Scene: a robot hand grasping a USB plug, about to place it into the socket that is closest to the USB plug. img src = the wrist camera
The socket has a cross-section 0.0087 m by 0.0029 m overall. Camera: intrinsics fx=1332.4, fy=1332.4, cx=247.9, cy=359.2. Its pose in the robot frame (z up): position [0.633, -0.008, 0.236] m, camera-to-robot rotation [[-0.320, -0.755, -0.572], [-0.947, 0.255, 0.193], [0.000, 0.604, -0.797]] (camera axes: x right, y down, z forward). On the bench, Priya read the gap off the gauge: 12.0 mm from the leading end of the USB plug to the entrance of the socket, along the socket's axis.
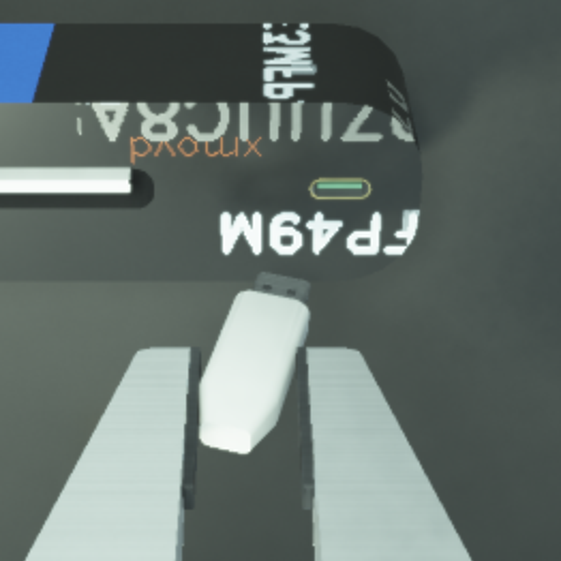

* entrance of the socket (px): [340, 188]

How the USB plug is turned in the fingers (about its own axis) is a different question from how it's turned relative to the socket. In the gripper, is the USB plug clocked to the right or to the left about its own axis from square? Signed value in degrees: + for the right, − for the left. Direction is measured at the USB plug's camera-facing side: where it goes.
1.4

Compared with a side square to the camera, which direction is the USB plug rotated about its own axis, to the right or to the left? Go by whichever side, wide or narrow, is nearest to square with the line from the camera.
left
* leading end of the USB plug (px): [284, 281]

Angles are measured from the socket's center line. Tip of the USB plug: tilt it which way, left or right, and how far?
15.9° to the left

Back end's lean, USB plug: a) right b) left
b

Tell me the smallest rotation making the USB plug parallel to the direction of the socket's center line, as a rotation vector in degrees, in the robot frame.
[17, 3, 0]

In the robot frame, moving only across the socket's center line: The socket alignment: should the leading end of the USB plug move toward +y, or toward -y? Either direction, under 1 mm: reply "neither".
-y

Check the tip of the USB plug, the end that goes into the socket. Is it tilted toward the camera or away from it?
Toward the camera

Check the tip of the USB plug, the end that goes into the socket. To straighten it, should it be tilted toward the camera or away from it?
Away from it
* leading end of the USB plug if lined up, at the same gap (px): [344, 230]
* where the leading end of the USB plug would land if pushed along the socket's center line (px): [282, 238]

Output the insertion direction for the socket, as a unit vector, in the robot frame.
[0.00, 0.00, -1.00]

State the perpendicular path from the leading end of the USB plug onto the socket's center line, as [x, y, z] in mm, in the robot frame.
[5.6, -10.9, 0.0]

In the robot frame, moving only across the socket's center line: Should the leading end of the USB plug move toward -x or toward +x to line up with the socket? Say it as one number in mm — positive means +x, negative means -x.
5.6

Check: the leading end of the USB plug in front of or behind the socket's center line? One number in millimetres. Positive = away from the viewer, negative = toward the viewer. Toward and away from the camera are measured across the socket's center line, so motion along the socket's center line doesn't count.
8.0

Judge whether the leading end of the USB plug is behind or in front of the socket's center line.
behind
